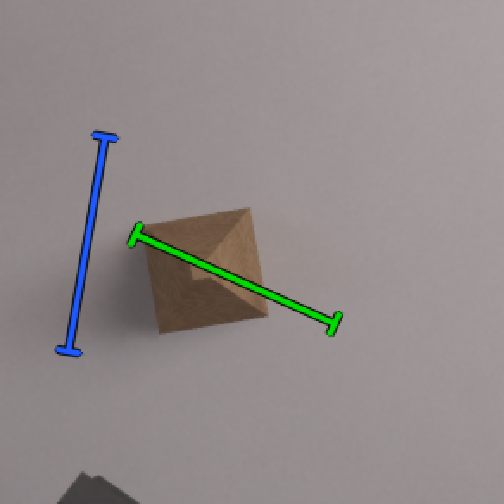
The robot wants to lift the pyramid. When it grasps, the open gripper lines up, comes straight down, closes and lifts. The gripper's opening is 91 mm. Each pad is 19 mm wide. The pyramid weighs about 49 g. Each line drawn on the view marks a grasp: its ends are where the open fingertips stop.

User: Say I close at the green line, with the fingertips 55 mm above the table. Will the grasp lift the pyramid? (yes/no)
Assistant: yes
